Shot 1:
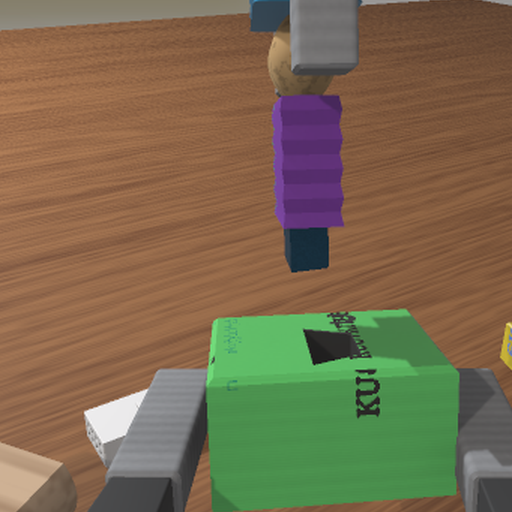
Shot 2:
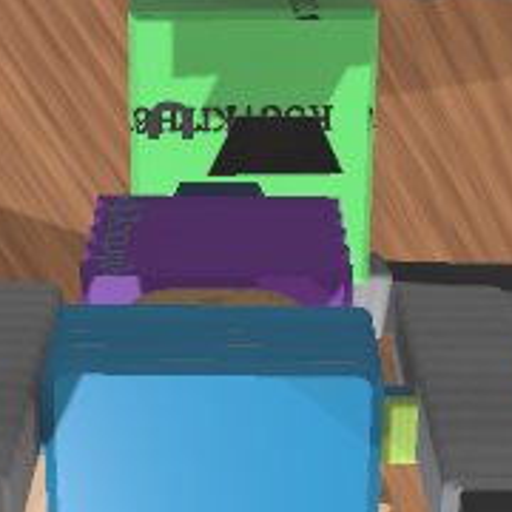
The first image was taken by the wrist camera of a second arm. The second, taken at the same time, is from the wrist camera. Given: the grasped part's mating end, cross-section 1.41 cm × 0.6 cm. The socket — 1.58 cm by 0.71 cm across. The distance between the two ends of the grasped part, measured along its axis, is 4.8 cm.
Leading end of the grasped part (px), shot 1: [306, 264]
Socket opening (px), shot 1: [332, 344]
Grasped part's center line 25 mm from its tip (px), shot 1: [302, 104]
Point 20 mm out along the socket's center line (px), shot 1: [330, 214]
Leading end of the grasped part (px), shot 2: [219, 206]
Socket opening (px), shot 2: [276, 145]
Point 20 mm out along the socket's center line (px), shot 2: [294, 213]
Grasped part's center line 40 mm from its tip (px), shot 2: [213, 398]
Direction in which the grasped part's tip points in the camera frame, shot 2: [0.01, -0.31, 0.95]
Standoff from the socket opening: 10.9 mm
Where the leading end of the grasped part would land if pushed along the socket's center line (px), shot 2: [214, 169]
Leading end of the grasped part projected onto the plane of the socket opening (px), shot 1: [308, 330]
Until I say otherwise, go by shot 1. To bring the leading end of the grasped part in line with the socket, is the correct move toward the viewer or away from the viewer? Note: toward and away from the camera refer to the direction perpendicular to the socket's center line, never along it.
Toward
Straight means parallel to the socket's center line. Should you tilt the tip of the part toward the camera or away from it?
away
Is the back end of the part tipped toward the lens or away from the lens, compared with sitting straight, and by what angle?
Away from the lens, 4°
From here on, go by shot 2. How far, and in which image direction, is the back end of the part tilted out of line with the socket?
4° to the left
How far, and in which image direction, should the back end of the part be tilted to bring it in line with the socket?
4° to the right
